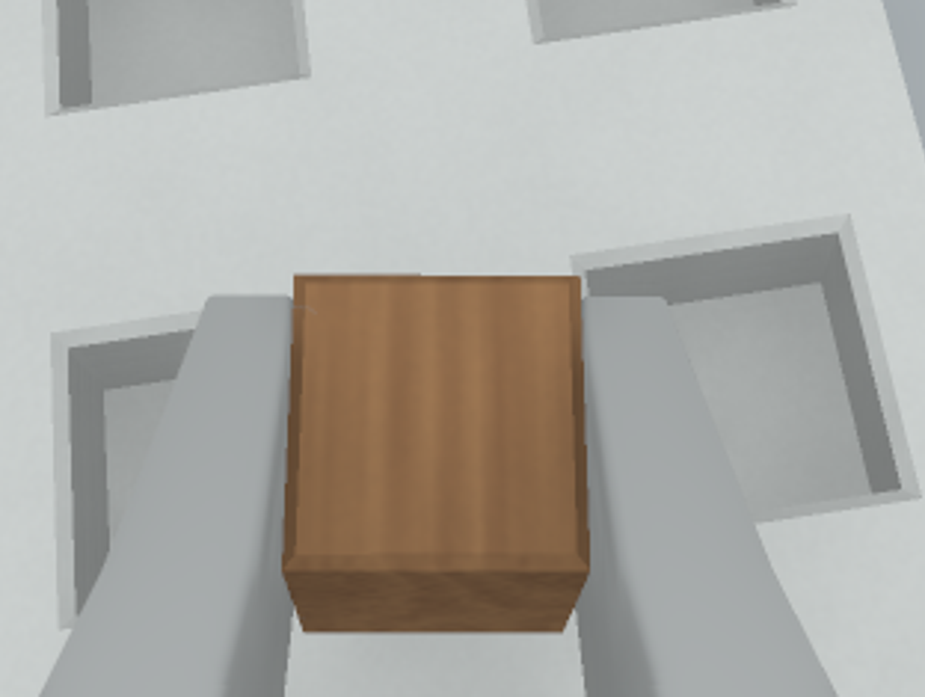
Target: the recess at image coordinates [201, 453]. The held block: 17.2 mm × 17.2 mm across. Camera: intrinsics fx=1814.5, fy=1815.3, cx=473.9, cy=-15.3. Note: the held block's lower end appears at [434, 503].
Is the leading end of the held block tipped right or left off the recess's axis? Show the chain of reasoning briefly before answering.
Leading end at [434, 503]
20 mm back along its center line: [436, 429]
If it were straight, that would be at [409, 429]
The difference has a component of 27.5 px right
At about 16.86 px/mm, that's 27.5 / 16.86 = 1.6 mm
Its tail end leans asin(1.6 / 20) = 5° that way, so its leading end points left
Answer: left
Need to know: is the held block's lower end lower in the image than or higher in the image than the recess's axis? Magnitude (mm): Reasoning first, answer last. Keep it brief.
Leading end at [434, 503], recess at [201, 453]
Gap along the axis ≈ 4.6 mm
Pushed straight in, it lands at [438, 518]
Its miss has a component of 67.8 px down in the image
Scale that way ≈ 14.07 px/mm
Offset = 67.8 / 14.07 = 4.8 mm
Answer: 4.8 mm lower
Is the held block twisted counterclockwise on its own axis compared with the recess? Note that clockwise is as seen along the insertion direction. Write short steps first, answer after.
Across its leading end, its midline runs from [320, 503] to [547, 503]
Matched to the recess, that would run from [320, 519] to [545, 488]
So it's rolled about 7° clockwise
Answer: no
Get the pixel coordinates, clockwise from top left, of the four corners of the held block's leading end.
[324, 391], [544, 392], [550, 622], [316, 623]
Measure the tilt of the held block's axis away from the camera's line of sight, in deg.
12
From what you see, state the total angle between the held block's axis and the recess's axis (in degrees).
5
